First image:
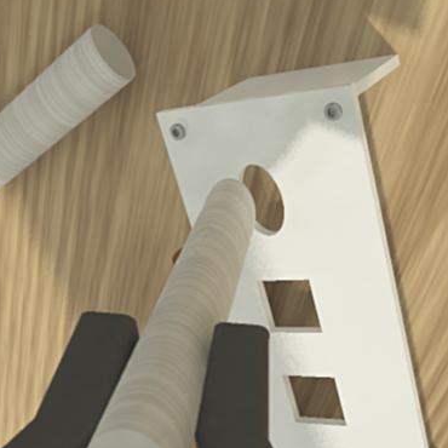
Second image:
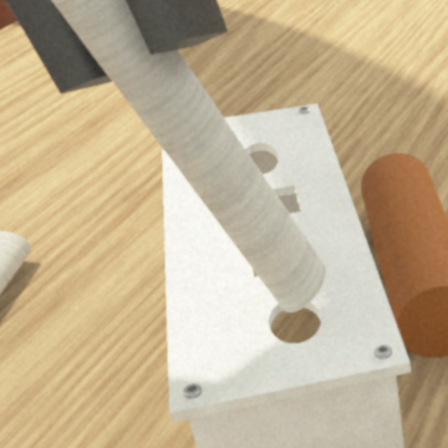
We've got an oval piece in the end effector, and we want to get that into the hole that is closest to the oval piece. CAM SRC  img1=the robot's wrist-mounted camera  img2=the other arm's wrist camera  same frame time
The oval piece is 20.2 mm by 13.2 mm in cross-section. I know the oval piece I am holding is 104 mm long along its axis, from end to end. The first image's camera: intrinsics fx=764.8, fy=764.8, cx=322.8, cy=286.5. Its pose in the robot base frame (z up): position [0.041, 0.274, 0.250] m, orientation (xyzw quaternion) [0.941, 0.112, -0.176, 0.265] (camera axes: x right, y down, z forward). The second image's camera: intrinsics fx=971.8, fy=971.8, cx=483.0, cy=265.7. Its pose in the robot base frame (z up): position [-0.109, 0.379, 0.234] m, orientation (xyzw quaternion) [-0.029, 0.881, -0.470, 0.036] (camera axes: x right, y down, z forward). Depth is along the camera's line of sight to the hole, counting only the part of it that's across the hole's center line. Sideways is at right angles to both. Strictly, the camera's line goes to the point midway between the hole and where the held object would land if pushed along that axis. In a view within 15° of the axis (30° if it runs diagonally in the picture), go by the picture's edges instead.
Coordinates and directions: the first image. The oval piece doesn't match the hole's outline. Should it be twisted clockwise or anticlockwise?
anticlockwise

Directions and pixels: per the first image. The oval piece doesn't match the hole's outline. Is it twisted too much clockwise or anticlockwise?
clockwise

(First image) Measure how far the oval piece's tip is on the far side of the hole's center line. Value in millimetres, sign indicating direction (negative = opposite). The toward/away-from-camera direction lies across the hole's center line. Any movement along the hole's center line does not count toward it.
+2.9

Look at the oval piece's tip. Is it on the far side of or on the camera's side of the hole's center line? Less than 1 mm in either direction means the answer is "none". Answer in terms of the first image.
far side

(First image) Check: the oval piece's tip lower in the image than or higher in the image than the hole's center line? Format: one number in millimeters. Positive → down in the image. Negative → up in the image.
-2.0

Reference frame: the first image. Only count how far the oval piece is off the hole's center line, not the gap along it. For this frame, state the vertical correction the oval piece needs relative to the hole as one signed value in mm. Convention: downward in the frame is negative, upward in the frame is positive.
-2.0 mm

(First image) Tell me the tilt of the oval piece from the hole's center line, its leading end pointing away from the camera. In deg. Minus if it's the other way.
+19

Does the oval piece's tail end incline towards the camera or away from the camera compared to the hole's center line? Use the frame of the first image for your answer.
towards

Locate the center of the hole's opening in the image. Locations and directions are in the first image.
x=260, y=200

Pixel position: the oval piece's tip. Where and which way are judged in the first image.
x=230, y=215

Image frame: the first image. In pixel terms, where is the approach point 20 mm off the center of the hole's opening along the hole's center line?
x=223, y=230

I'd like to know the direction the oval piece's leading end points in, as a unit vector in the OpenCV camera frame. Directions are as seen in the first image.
[0.03, -0.44, 0.90]

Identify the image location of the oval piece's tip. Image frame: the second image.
x=302, y=284

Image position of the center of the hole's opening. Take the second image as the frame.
x=294, y=320

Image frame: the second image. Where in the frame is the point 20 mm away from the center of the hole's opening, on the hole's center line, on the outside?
x=283, y=255

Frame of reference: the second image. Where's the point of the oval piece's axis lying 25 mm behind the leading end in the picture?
x=250, y=211

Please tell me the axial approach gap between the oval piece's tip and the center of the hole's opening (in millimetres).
10.6

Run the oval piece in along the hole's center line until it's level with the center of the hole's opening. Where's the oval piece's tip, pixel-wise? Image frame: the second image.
x=308, y=318

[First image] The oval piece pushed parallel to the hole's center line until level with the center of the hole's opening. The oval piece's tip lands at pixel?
x=249, y=200
